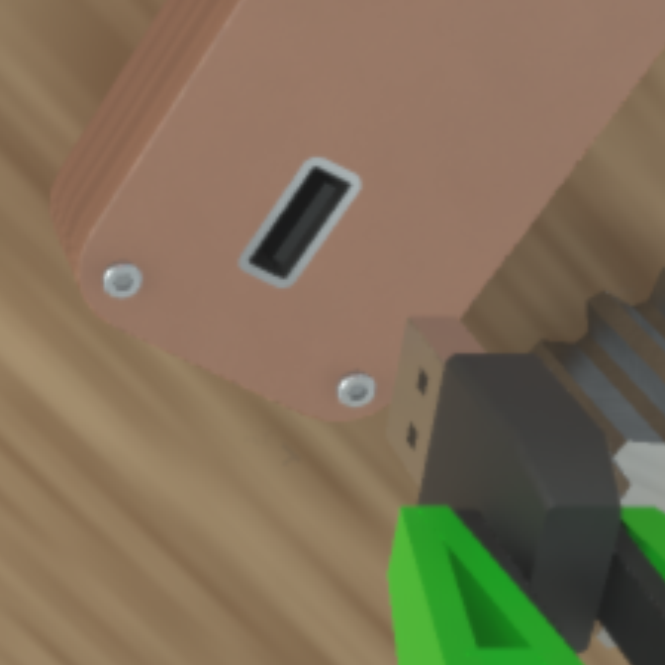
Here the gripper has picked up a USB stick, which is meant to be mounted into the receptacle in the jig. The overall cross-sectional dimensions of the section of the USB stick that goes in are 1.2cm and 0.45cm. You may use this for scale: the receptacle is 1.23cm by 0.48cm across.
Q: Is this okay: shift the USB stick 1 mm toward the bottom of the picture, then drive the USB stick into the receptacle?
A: Not yet. Roll the USB stick 26 degrees clockwise, as seen from its tail end. Then make that move, and push it straight in.
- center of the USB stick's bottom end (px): x=420, y=376
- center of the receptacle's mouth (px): x=299, y=223
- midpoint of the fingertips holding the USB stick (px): x=520, y=540
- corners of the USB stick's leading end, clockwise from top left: x=405, y=315, x=458, y=315, x=434, y=436, x=383, y=436
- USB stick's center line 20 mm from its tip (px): x=510, y=501
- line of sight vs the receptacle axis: 30 degrees
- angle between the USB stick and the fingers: 0 degrees
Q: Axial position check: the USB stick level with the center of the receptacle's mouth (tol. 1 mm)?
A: no
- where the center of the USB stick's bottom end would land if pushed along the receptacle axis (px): x=304, y=215
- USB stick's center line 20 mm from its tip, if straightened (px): x=510, y=501
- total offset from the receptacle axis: 1 mm
